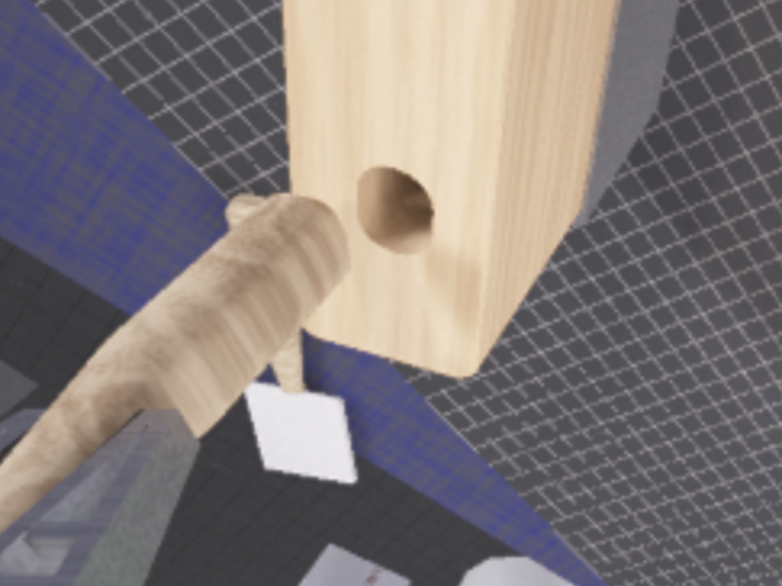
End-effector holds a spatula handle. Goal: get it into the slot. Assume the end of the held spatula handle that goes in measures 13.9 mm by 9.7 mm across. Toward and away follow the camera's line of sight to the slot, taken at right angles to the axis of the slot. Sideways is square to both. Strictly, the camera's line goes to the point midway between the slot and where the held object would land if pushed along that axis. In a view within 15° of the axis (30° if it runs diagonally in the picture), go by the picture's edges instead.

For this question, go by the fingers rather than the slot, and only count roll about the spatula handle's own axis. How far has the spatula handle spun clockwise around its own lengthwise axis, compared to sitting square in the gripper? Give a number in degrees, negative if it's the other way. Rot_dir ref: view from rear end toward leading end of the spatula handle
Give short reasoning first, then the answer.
Across its leading end, its midline runs from (308, 197) to (333, 250)
Square in the fingers, that would run from (308, 197) to (333, 250)
So it's rolled about 0°
Final answer: 0
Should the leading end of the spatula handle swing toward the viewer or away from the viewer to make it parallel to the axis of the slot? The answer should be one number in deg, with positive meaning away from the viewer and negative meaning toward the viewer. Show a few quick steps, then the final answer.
If it were straight, the spatula handle would be seen about 42° from end-on
It's seen about 43° from end-on
Its rear end leans 43 - 42 = 1° away from the viewer, so its leading end points toward the viewer
Final answer: +1
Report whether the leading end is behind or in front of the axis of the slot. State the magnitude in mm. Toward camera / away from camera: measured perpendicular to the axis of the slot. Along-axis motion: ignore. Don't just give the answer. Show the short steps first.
Leading end at (321, 224), slot at (395, 212)
Gap along the axis ≈ 11.7 mm
Pushed straight in, it lands at (360, 187)
Its miss has a component of 2.9 px away from the viewer
Scale that way ≈ 5.18 px/mm
Offset = 2.9 / 5.18 = 0.6 mm
Final answer: behind, 0.6 mm
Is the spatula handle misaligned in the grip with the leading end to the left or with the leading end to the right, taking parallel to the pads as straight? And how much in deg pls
right, 1°
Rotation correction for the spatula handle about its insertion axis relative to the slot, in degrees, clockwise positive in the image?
+22
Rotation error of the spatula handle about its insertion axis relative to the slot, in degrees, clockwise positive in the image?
-22
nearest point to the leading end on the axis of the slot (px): (359, 249)
